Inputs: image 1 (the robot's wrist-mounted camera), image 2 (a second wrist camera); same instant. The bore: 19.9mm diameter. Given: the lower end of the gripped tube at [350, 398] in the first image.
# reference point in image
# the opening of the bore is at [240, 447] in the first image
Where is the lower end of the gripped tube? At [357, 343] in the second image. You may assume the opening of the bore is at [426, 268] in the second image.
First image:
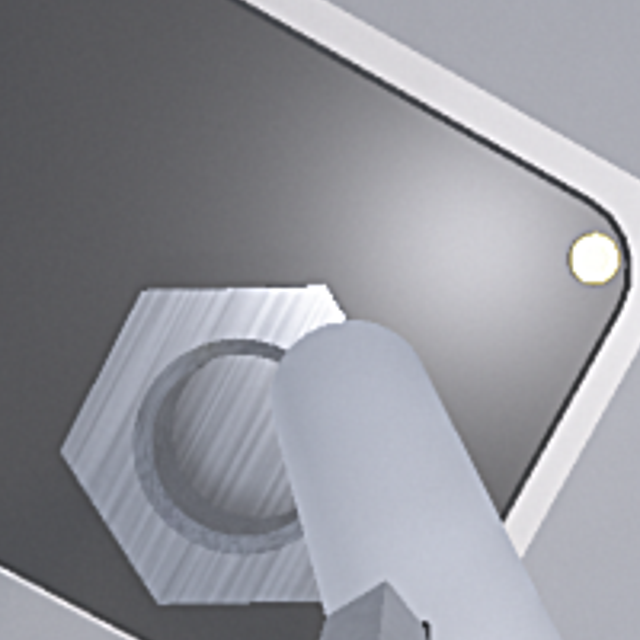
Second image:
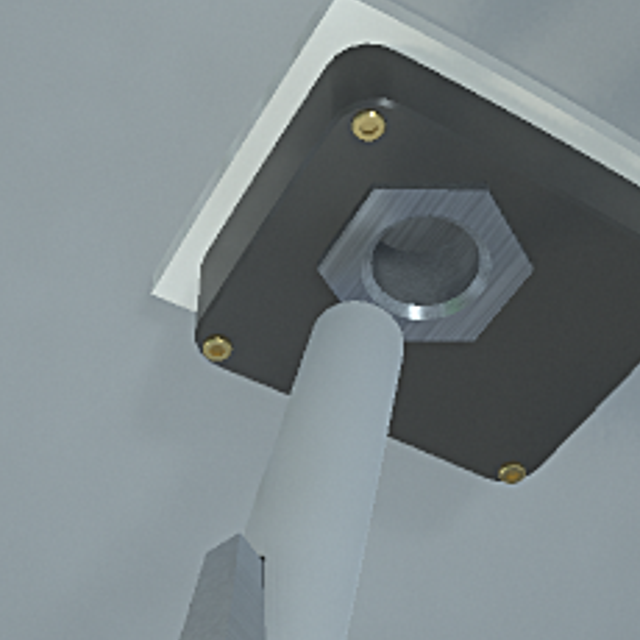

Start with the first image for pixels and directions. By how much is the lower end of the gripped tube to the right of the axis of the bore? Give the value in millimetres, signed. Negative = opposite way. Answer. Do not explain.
13
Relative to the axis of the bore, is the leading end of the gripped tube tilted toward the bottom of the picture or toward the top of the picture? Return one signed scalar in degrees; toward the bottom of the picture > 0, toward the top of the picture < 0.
-13
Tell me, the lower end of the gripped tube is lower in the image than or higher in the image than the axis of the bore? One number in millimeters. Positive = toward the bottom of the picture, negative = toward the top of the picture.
-6
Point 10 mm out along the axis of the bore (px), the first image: [230, 456]
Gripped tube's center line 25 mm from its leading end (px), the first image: [380, 477]
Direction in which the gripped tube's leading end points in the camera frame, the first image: [-0.16, -0.42, 0.89]
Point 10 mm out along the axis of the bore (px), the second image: [430, 302]
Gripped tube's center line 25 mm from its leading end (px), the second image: [339, 411]
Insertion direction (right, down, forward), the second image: [0.00, -0.78, 0.62]
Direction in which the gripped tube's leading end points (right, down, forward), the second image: [0.16, -0.61, 0.78]
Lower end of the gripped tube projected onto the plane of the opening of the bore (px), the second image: [354, 295]
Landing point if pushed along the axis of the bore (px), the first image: [357, 389]
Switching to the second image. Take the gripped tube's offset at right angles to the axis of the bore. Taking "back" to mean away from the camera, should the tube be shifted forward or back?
forward
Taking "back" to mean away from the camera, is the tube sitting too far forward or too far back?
too far back
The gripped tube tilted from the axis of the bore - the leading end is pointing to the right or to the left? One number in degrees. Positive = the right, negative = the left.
7
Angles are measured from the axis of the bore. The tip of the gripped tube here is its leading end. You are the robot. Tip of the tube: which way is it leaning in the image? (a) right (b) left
a
